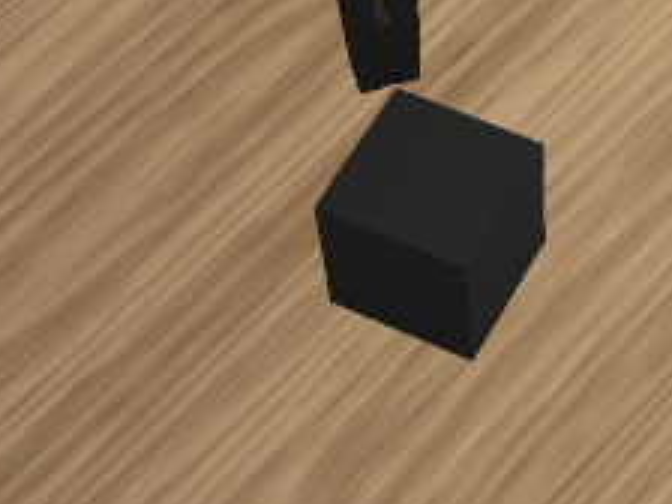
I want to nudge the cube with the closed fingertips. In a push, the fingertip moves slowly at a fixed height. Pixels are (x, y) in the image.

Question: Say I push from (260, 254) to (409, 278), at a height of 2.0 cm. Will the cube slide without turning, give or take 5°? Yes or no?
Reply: No
